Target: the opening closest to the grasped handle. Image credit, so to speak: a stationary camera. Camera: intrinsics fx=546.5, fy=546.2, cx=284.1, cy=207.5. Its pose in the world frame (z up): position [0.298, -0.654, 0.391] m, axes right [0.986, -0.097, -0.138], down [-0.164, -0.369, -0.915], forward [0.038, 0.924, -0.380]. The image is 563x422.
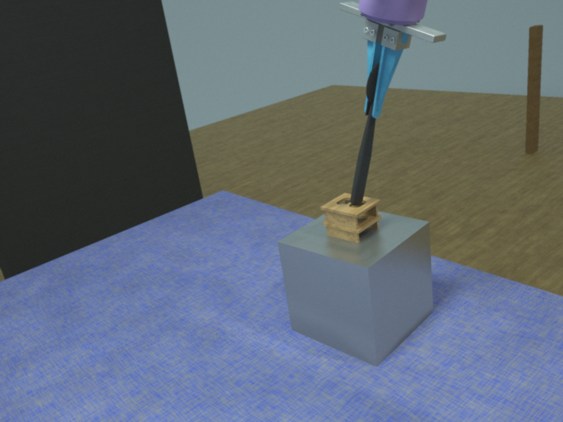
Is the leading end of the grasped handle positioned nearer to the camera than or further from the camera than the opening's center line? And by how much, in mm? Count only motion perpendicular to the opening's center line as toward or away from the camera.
Can't tell exactly from this view: probably between 9.0 mm nearer and 3.0 mm further. A closer look or another angle would help.
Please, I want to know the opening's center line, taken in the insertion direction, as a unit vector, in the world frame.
[0.00, 0.00, -1.00]
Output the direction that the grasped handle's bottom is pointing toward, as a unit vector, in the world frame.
[-0.20, 0.21, -0.96]
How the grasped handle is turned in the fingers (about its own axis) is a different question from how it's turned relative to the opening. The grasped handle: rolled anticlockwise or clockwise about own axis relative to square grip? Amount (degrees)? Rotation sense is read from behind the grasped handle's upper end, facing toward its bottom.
Hard to tell from this view: probably between 32 degrees clockwise and 1 degree anticlockwise. I'd look again from closer, or from another side.
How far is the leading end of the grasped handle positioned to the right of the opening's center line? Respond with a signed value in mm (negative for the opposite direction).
-2.2
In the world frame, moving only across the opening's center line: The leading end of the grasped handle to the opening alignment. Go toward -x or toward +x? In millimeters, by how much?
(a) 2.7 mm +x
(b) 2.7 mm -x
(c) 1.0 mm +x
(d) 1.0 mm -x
a
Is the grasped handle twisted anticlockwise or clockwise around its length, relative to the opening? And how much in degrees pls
Can't tell exactly from this view: probably between 41 degrees clockwise and 8 degrees clockwise. A closer look or another angle would help.
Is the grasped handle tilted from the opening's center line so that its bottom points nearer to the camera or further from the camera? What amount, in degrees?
Further, 10 degrees
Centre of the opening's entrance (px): [357, 203]
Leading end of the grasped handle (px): [355, 204]
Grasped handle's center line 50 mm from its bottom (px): [363, 164]
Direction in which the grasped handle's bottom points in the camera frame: [-0.08, 0.83, 0.55]
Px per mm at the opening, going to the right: 0.9
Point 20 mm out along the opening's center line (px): [356, 186]
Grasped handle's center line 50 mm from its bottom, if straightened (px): [351, 160]
